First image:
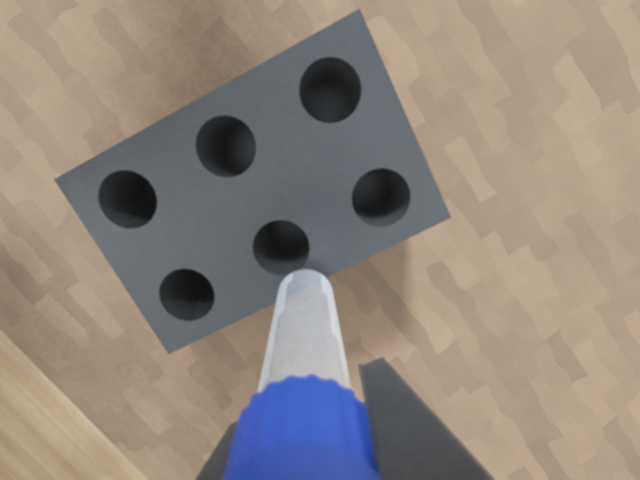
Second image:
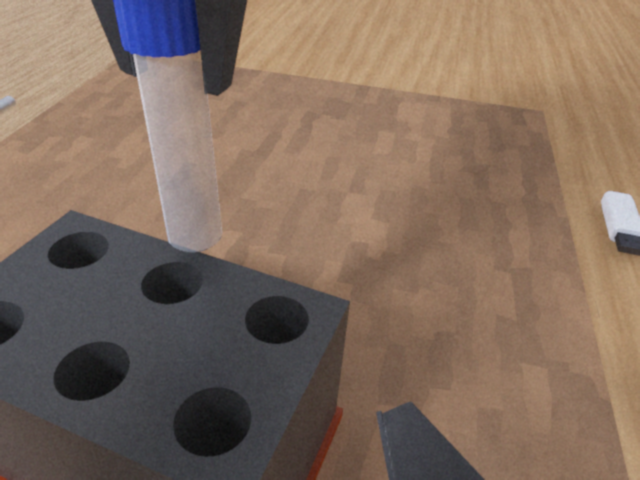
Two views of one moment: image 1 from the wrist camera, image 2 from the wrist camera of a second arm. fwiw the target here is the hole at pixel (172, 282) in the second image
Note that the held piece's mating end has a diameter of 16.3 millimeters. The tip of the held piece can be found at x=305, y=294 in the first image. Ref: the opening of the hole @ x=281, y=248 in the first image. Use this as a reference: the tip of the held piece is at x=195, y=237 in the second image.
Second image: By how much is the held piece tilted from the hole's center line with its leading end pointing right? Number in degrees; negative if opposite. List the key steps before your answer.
Leading end at x=195, y=237
50 mm back along its center line: x=172, y=78
If it were straight, that would be at x=176, y=80
The difference has a component of 3.2 px left
At about 4.15 px/mm, that's 3.2 / 4.15 = 0.8 mm
Its rear end leans asin(0.8 / 50) = 1° that way, so its leading end points right
Answer: 1
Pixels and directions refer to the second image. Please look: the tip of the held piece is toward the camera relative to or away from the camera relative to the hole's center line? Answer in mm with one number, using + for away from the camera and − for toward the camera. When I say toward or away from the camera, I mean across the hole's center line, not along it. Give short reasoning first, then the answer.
The second image: leading end at x=195, y=237, hole at x=172, y=282
The first image: leading end at x=305, y=294, hole at x=281, y=248
Let g be the gap along the axis, d the offset away from the second image's camera, and s the offset to the right in the second image
s ≈ 8.7 mm
In the second image it looks 12.3 mm out along the axis: 0.73 g + 0.68 d - 0.03 s = 12.3
In the first image it looks 12.2 mm across the axis (right is positive): 1.0 d - 0.01 s = 12.2
Solving: g = 5.8 mm, d = 12.3 mm
Answer: 12.3
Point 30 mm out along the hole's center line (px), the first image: x=267, y=279
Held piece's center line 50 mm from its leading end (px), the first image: x=305, y=398
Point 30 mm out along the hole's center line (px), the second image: x=157, y=198
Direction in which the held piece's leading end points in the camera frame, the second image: [-0.03, 0.79, 0.62]
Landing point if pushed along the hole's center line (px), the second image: x=197, y=251
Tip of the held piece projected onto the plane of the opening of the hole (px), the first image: x=306, y=288
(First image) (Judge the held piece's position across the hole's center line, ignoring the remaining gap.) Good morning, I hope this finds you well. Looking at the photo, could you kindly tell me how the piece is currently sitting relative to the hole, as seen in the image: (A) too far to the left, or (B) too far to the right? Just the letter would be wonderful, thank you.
B
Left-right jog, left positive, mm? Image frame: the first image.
10.5 mm
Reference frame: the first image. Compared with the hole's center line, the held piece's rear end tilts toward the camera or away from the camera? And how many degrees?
0°
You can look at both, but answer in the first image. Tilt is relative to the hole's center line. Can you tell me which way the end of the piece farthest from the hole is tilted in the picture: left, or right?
Right
